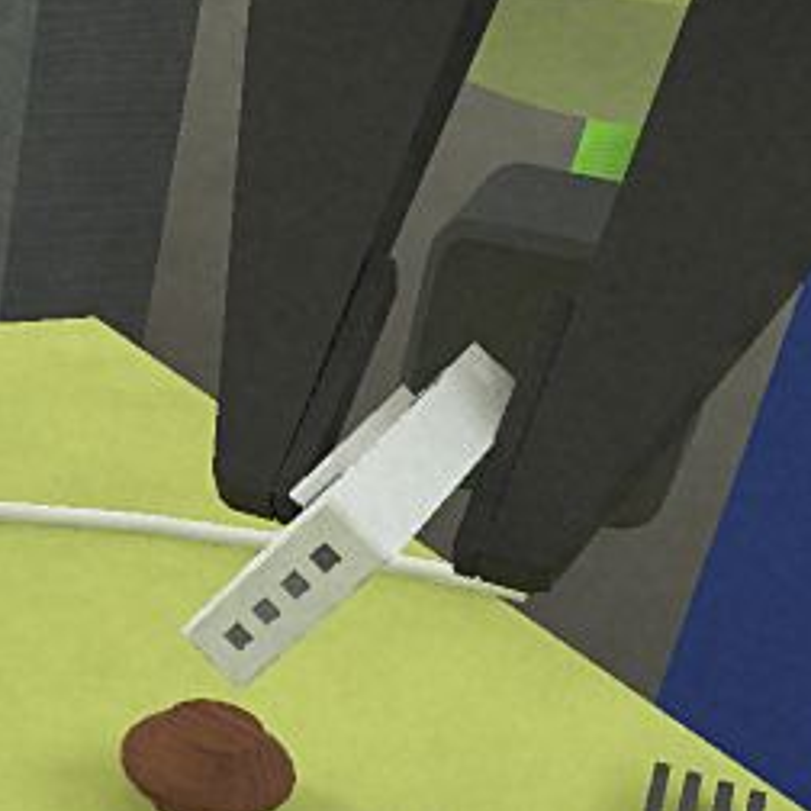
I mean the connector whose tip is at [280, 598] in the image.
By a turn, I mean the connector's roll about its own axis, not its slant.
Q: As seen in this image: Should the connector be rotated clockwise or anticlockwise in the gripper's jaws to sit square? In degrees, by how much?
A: anticlockwise, 31°
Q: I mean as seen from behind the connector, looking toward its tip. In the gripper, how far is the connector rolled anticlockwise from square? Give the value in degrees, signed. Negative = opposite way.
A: +31
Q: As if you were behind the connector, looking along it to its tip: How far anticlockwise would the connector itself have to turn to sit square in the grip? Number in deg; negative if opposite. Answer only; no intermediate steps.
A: -31
